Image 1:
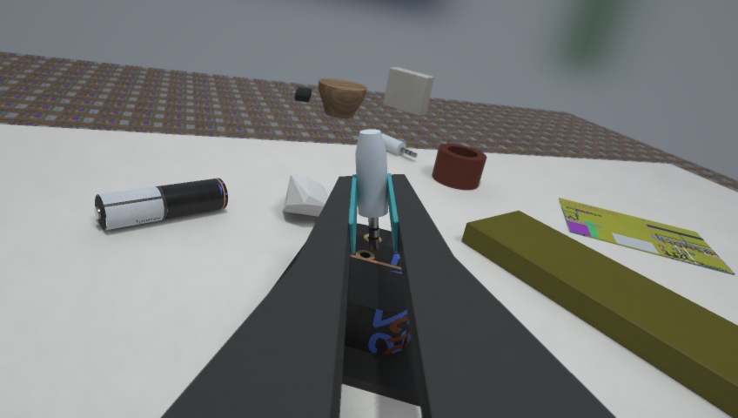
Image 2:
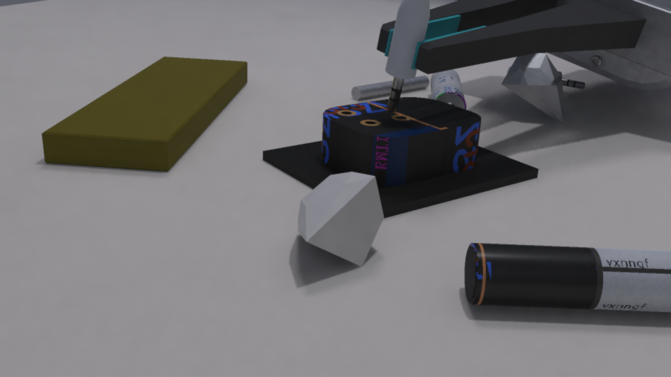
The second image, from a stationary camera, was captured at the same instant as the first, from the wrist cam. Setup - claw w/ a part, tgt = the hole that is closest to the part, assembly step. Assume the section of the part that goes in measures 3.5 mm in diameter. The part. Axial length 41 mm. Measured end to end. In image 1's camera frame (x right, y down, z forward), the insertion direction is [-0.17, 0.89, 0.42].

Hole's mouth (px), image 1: (365, 255)
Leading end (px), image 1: (374, 248)
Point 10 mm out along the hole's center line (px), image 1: (370, 229)
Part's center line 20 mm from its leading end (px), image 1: (372, 195)
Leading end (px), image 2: (391, 110)
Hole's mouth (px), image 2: (401, 117)
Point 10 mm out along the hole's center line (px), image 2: (403, 88)
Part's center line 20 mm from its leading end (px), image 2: (404, 55)
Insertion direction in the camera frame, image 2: [-0.04, 0.93, 0.37]
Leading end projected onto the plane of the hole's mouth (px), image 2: (391, 116)
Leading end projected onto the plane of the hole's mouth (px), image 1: (373, 253)

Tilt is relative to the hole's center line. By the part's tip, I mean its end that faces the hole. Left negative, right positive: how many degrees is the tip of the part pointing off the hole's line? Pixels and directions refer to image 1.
12°

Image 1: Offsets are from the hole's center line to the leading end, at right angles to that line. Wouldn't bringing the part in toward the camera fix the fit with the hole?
Yes

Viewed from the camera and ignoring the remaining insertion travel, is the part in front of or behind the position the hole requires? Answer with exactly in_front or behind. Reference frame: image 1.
behind

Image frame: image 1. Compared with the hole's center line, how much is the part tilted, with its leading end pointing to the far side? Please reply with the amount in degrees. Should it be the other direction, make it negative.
-1
